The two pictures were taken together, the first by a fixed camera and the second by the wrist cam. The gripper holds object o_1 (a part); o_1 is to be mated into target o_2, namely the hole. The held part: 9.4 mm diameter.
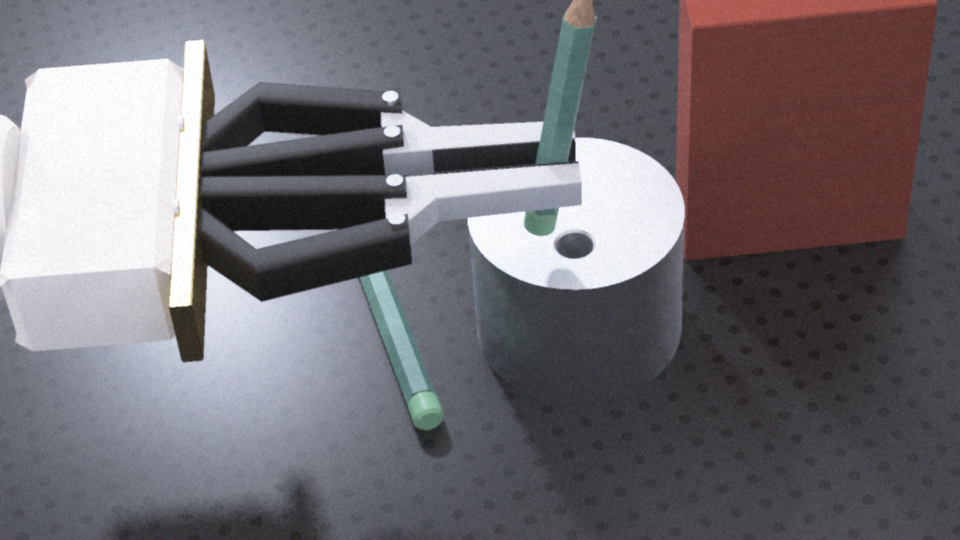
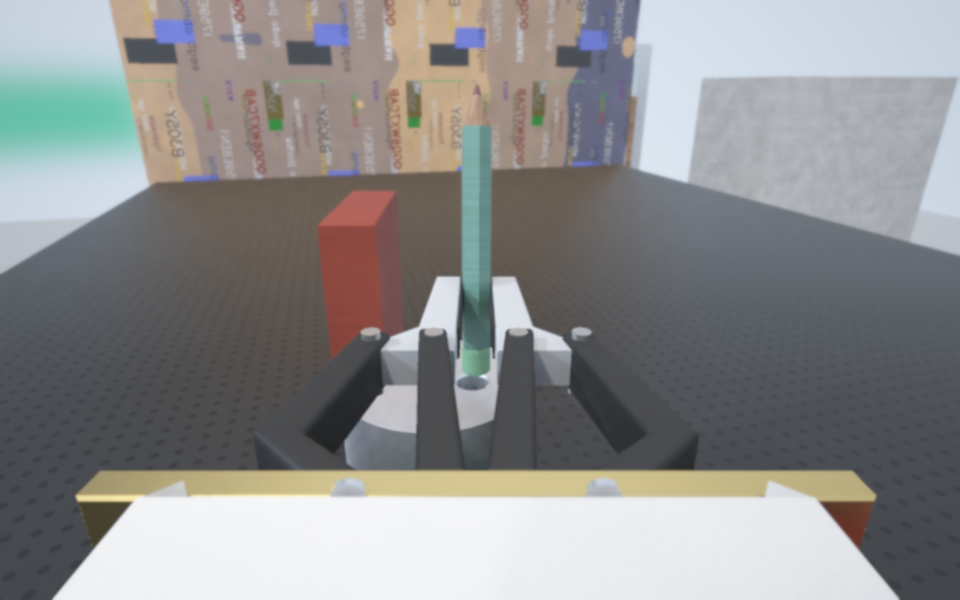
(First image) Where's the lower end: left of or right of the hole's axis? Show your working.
Lower end at [538, 227], hole at [574, 243]
Gap along the axis ≈ 9.2 mm
Pushed straight in, it lands at [540, 249]
Its miss has a component of 35.0 px left
Scale that way ≈ 3.42 px/mm
Offset = 35.0 / 3.42 = 10.2 mm
So: left

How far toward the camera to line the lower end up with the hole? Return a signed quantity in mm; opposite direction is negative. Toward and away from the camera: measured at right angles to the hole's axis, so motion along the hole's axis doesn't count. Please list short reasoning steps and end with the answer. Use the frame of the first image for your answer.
The first image: lower end at [538, 227], hole at [574, 243]
The second image: lower end at [475, 372], hole at [472, 381]
Let g be the gap along the axis, d the offset away from the first image's camera, and s the offset to the right in the first image
s ≈ -10.2 mm
In the first image it looks 5.1 mm out along the axis: 0.7 g + 0.71 d + 0.01 s = 5.1
In the second image it looks 1.1 mm across the axis (right is positive): -1.0 d + 0.07 s = 1.1
Solving: g = 9.3 mm, d = -1.8 mm
So: -1.8

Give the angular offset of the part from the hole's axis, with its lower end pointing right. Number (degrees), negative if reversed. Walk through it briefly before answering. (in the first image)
Lower end at [538, 227]
50 mm back along its center line: [564, 95]
If it were straight, that would be at [532, 96]
The difference has a component of 32.0 px right
At about 3.7 px/mm, that's 32.0 / 3.7 = 8.6 mm
Its top leans asin(8.6 / 50) = 10° that way, so its lower end points left
So: -10

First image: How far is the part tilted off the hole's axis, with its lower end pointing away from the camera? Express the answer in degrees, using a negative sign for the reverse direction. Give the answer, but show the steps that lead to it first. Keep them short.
If it were straight, the part would be seen about 45° from end-on
It's seen about 46° from end-on
Its top leans 46 - 45 = 1° away from the camera, so its lower end points toward the camera
So: -1
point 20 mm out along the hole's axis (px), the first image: [573, 194]
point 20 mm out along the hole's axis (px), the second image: [472, 329]
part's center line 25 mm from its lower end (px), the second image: [476, 297]
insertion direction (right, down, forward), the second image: [0.00, 0.93, 0.37]
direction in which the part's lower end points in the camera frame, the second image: [0.00, 0.98, 0.20]
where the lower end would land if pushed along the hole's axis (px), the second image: [475, 397]

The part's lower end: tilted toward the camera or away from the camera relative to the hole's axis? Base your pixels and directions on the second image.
toward

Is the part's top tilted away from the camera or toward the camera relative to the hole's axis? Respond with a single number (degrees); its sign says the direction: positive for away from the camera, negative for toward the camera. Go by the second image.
10

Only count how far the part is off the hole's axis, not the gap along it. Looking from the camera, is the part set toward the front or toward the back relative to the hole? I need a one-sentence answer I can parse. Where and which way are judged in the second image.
It is set toward the front.

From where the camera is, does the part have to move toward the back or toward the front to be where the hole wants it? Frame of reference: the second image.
back
